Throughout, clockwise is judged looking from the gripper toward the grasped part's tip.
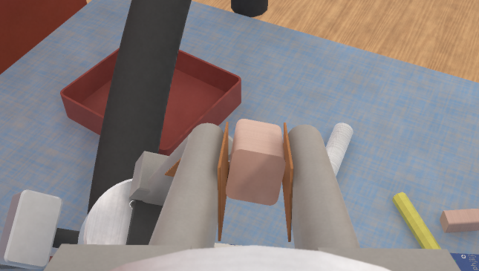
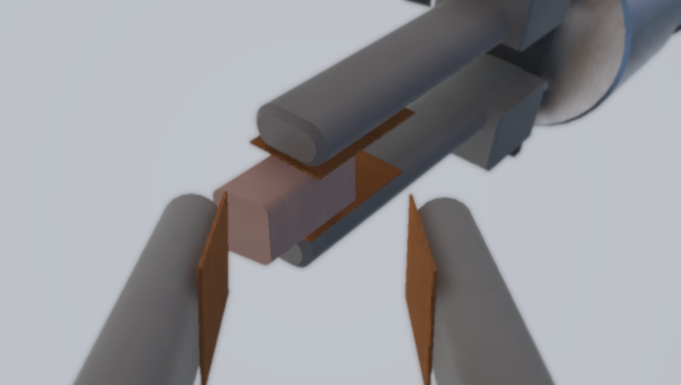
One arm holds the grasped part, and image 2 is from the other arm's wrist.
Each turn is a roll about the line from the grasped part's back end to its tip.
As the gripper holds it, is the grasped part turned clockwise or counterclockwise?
Clockwise
